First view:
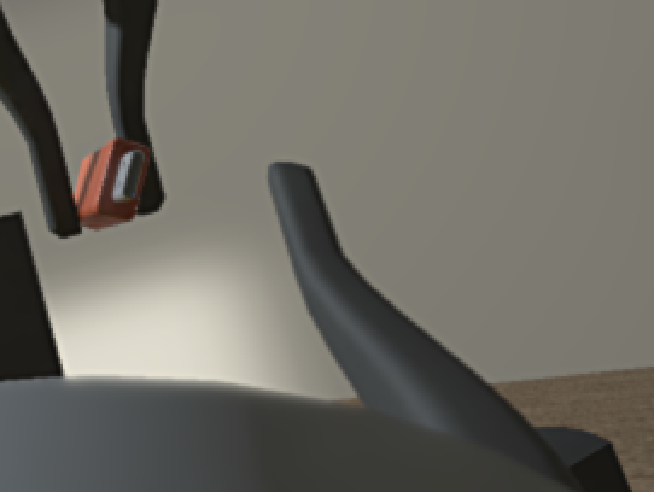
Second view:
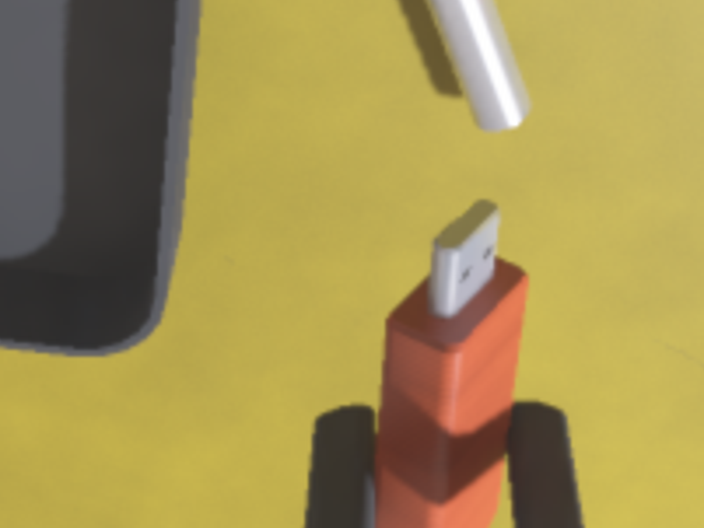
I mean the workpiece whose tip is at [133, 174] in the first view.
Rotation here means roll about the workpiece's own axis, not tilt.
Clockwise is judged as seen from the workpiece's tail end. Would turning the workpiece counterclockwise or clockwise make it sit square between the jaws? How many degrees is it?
clockwise, 32°
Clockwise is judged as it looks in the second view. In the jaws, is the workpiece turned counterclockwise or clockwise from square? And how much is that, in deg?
clockwise, 32°
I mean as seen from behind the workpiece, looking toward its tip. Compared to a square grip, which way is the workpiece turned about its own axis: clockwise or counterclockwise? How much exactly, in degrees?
counterclockwise, 32°
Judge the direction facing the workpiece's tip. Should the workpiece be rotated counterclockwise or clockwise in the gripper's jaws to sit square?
counterclockwise
